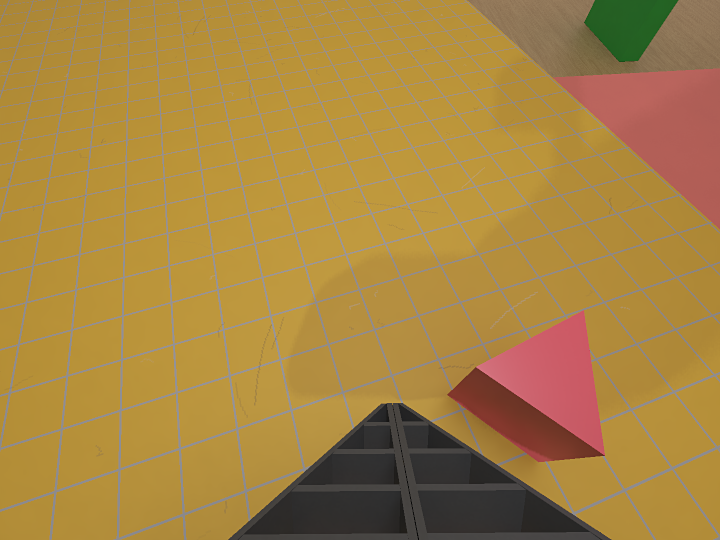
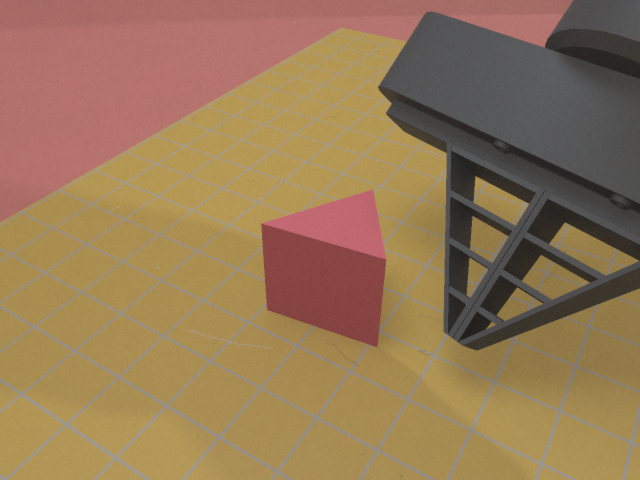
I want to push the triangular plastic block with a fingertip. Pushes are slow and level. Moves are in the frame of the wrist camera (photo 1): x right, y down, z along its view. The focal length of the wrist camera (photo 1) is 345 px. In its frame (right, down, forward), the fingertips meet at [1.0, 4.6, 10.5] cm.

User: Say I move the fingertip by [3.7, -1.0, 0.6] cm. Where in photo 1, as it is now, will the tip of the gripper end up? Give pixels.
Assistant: [507, 382]

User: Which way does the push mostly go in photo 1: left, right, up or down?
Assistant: right

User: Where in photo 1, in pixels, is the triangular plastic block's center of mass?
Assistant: [526, 387]

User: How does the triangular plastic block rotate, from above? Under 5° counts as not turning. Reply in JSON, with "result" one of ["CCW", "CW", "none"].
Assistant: {"result": "CW"}

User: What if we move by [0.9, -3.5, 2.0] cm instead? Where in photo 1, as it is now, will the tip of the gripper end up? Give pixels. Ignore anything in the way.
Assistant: [412, 299]
